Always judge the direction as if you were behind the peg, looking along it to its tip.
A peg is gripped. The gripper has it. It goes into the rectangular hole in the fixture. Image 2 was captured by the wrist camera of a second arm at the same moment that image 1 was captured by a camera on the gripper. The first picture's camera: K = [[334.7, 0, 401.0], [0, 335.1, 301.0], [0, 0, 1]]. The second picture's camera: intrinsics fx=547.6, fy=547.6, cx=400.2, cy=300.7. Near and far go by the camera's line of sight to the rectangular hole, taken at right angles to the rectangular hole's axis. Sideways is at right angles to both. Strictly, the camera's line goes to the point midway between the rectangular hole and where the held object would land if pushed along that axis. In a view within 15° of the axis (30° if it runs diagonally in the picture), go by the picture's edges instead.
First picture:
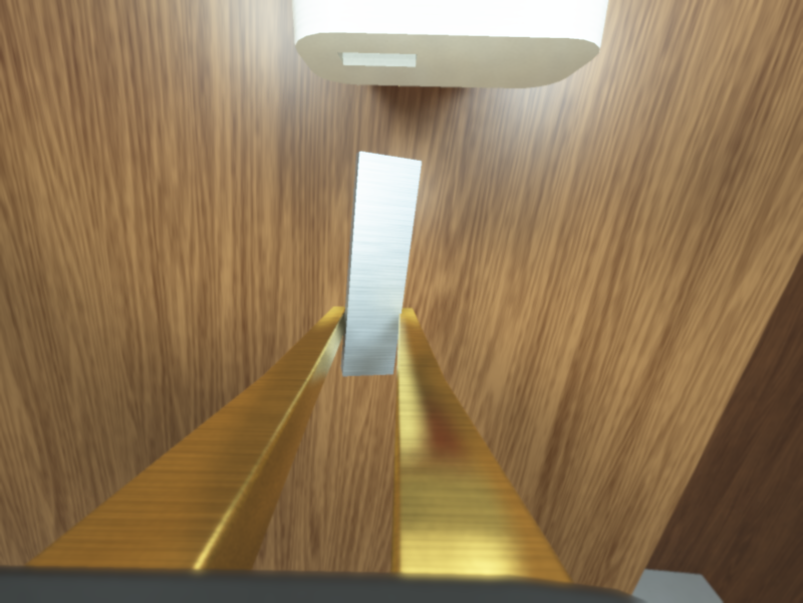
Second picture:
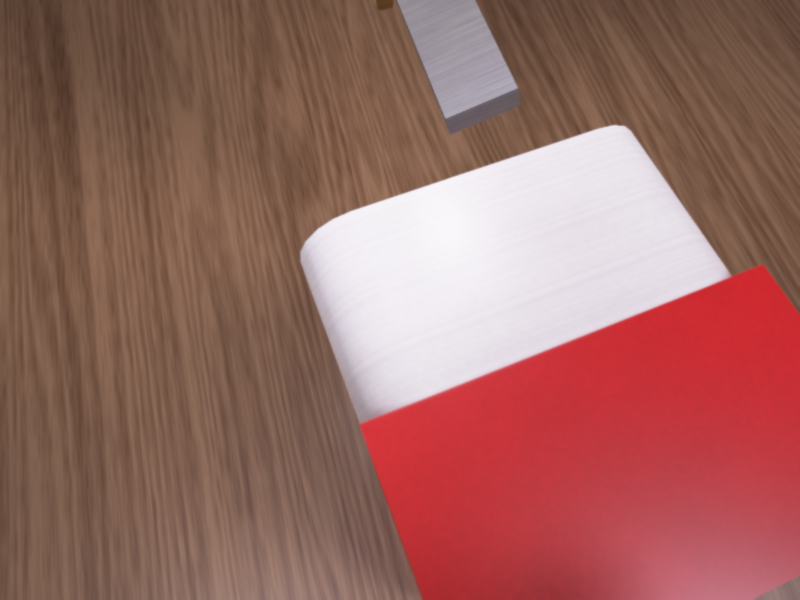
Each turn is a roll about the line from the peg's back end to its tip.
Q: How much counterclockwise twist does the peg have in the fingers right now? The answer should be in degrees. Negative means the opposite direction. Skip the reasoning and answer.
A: -16

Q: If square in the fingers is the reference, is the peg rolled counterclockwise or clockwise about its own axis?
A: clockwise
